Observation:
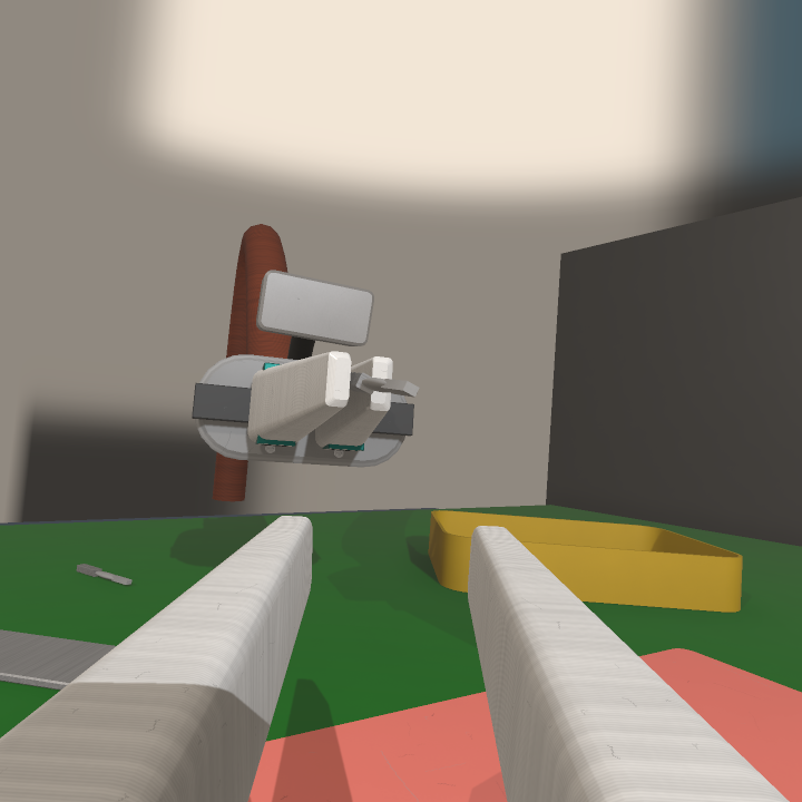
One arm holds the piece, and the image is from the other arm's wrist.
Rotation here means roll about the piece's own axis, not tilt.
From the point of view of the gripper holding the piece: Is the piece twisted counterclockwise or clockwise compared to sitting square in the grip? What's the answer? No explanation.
Counterclockwise

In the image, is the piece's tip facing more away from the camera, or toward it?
Toward
